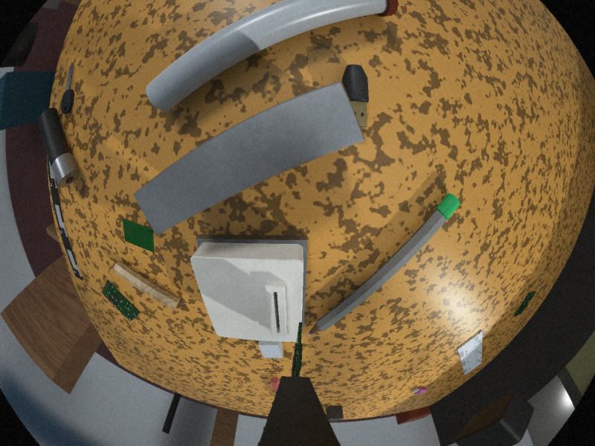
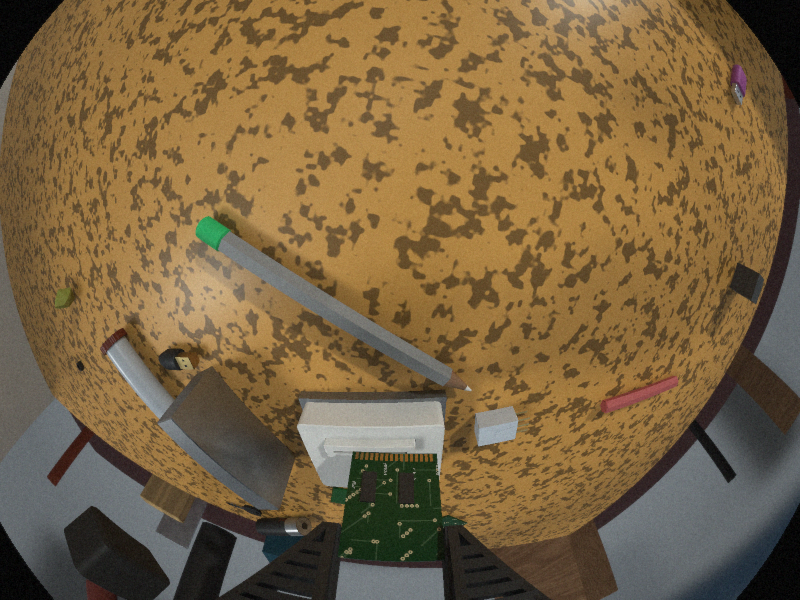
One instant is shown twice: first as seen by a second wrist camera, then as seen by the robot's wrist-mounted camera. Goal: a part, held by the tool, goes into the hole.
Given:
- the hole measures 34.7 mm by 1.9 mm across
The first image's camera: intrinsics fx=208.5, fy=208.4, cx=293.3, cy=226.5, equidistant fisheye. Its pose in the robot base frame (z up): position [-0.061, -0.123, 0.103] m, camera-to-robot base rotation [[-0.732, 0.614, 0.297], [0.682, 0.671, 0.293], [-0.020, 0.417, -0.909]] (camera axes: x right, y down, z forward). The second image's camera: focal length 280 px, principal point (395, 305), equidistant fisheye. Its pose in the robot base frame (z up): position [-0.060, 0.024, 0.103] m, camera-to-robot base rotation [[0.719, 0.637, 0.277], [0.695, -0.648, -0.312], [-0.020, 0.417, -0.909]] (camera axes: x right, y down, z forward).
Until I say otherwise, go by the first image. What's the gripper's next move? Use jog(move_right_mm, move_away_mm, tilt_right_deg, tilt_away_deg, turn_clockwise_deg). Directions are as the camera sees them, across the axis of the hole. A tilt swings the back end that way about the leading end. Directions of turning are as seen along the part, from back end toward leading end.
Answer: jog(-12.4, -11.9, 3, 0, -4)
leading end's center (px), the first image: (297, 340)
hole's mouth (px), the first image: (276, 314)
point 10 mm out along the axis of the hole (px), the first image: (275, 328)
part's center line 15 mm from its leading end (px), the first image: (296, 362)
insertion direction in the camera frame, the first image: [0.02, -0.42, 0.91]
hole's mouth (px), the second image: (369, 453)
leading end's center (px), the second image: (394, 454)
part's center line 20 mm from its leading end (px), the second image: (393, 496)
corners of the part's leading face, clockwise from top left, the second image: (352, 450), (436, 453), (436, 455), (353, 452)
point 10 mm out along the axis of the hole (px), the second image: (367, 470)
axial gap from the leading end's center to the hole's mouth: 8.7 mm
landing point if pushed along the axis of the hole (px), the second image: (395, 438)
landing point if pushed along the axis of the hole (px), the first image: (297, 328)
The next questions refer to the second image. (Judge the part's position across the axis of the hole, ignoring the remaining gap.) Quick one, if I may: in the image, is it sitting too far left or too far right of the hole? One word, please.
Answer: right
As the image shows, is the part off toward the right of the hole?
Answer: Yes
